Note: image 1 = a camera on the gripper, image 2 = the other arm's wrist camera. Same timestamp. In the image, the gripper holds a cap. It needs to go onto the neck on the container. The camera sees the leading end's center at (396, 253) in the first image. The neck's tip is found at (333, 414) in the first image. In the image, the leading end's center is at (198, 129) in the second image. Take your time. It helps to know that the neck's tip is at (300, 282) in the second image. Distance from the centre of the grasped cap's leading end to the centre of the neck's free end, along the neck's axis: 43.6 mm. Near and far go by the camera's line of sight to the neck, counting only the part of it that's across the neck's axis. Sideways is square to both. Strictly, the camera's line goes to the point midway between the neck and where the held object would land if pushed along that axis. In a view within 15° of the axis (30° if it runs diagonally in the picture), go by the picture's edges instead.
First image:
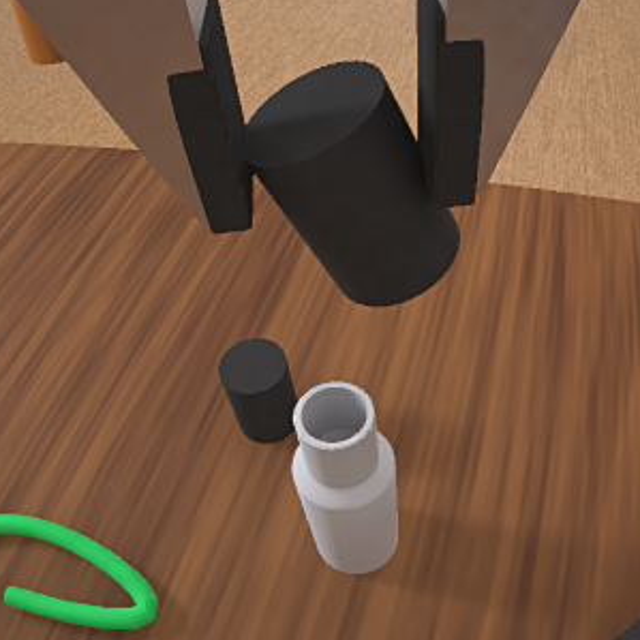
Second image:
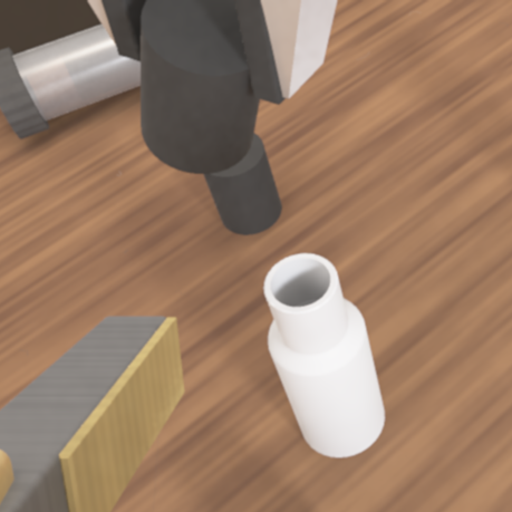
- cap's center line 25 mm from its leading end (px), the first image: (325, 136)
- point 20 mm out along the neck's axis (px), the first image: (323, 355)
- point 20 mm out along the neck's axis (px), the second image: (283, 227)
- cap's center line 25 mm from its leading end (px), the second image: (205, 44)
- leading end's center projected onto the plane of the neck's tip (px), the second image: (248, 262)
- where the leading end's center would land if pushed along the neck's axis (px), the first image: (402, 406)
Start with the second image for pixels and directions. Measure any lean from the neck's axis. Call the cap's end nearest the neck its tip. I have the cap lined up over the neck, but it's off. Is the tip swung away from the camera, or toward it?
Away from the camera.
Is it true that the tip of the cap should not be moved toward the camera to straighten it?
No
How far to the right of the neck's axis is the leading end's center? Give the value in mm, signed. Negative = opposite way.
-9.9
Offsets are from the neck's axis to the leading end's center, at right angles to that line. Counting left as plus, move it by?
-9.9 mm
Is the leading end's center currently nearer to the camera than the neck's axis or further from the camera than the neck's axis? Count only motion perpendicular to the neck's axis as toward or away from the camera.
further
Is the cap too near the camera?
No
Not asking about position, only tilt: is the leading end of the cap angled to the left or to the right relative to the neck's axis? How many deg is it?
left, 15°
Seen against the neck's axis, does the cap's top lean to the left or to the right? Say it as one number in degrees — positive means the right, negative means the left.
+15
